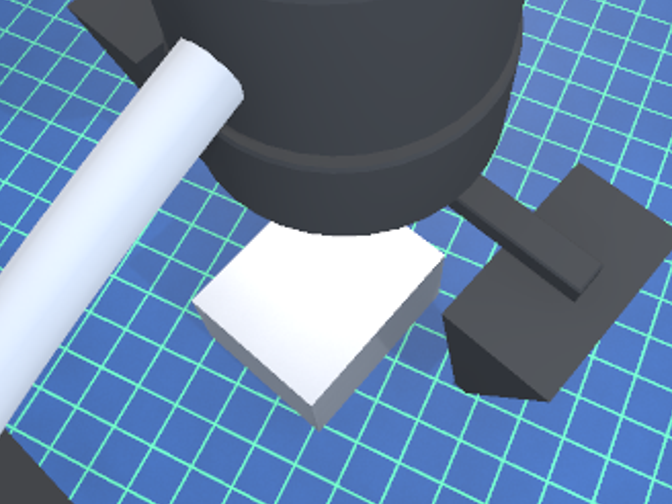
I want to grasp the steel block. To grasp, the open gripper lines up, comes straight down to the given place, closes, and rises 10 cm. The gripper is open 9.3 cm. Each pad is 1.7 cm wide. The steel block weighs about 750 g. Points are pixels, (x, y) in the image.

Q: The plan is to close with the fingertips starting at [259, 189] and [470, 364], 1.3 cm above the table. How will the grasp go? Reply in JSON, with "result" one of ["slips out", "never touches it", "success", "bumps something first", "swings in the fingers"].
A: {"result": "success"}
